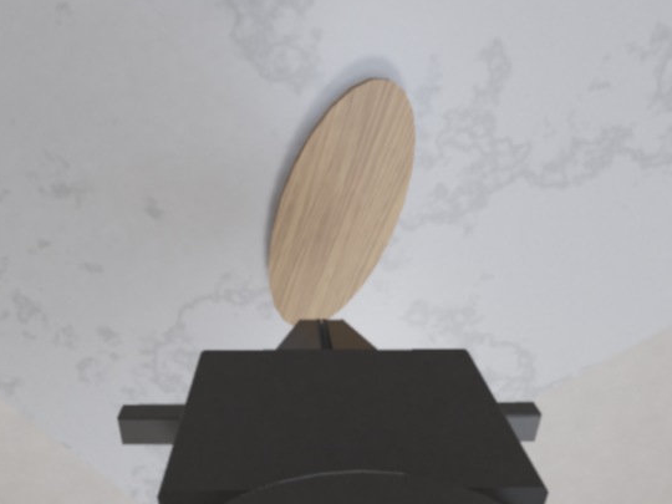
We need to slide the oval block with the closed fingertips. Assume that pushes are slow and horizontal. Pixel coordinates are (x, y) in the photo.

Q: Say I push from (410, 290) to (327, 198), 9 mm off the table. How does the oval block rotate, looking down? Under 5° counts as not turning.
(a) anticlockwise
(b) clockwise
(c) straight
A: c
